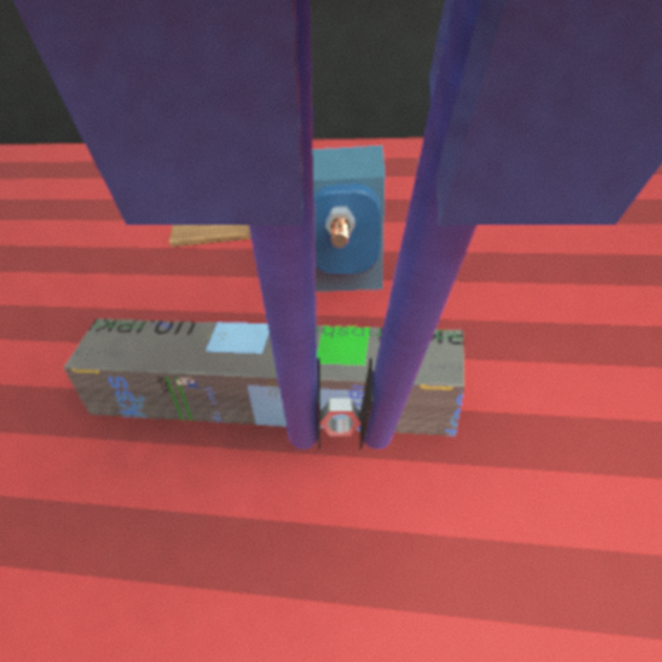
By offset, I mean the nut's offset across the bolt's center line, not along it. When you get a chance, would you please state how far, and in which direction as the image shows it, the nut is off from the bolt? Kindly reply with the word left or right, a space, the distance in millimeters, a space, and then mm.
right 2 mm

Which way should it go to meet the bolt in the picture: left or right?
Left

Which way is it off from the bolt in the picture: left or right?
Right

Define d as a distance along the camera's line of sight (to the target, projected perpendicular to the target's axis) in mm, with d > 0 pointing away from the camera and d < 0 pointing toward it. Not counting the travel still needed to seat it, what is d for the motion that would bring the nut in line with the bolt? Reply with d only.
-3

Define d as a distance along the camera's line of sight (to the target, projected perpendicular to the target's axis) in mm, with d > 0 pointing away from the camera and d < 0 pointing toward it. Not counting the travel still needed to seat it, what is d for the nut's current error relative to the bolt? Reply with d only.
3
